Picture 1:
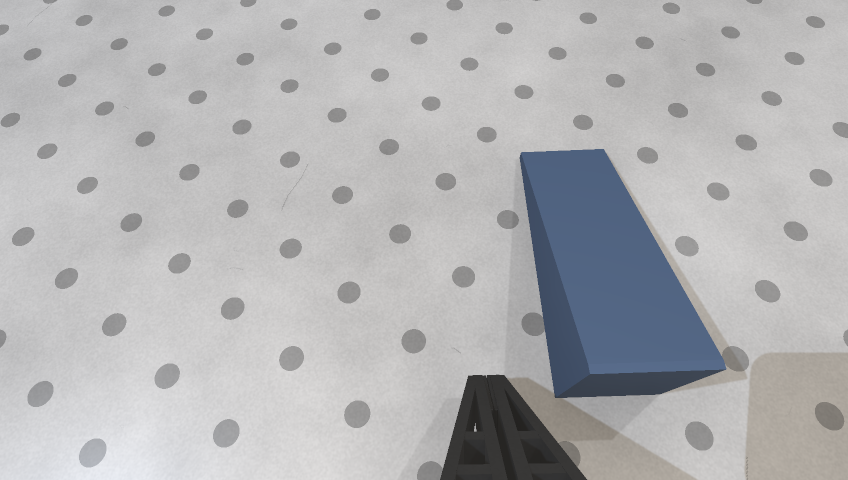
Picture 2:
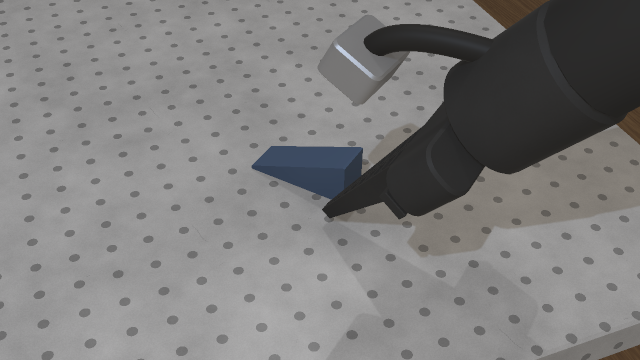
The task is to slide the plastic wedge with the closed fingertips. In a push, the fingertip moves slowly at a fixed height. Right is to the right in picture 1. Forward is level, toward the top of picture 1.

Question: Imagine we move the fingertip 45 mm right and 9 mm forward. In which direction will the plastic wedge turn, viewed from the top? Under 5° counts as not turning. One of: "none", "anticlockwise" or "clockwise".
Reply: anticlockwise

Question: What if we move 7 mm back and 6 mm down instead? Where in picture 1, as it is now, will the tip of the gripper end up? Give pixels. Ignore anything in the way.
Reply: [485, 424]
